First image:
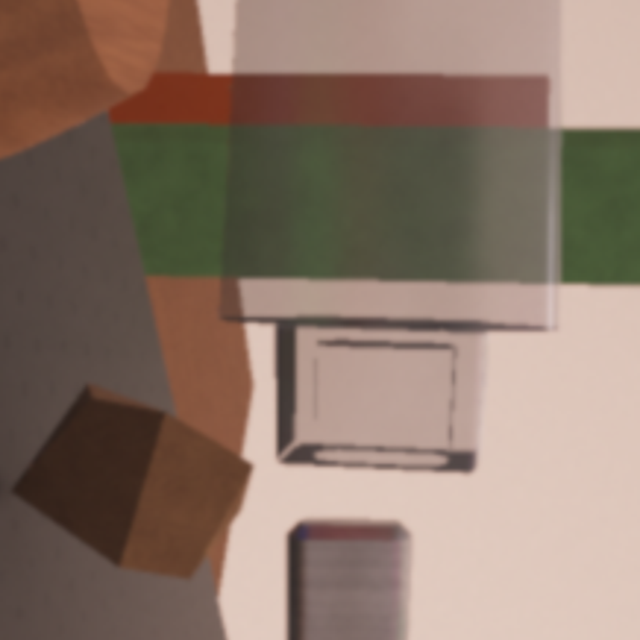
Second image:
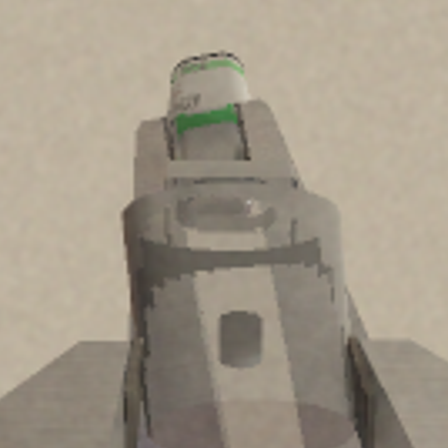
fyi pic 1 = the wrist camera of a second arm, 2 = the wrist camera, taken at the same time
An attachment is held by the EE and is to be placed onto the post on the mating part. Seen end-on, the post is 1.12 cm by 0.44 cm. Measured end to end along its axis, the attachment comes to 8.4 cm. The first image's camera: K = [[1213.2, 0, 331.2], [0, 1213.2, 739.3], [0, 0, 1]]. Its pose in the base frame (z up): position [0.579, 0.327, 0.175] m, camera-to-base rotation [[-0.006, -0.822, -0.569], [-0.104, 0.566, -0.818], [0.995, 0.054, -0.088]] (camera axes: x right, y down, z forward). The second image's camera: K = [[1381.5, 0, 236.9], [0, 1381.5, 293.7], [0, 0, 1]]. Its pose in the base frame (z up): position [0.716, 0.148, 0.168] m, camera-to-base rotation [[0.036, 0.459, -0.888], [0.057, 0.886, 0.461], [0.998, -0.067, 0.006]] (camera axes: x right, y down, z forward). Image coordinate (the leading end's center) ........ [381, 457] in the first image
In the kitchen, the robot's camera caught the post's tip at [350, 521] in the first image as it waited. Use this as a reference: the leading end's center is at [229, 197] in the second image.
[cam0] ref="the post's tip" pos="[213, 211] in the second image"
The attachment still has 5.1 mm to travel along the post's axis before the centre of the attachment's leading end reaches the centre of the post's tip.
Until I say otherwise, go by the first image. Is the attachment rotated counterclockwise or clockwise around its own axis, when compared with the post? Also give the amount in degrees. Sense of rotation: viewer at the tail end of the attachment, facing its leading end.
11° clockwise
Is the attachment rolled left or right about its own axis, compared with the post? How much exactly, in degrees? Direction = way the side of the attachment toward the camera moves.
11° left
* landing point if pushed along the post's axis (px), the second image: [228, 189]
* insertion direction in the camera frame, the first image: [-0.01, 0.91, 0.41]
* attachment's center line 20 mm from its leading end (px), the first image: [389, 211]
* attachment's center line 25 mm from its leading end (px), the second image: [234, 243]
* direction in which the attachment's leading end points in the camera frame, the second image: [-0.03, -0.29, 0.96]
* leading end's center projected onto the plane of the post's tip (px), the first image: [379, 514]
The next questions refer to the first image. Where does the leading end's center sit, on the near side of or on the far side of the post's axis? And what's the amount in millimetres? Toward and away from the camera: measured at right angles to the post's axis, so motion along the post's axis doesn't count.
3 mm to the far side
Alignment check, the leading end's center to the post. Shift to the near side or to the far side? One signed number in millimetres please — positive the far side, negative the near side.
-3
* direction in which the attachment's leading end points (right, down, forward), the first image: [-0.01, 0.91, 0.41]
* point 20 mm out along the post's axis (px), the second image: [215, 247]
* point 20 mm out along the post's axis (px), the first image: [355, 280]
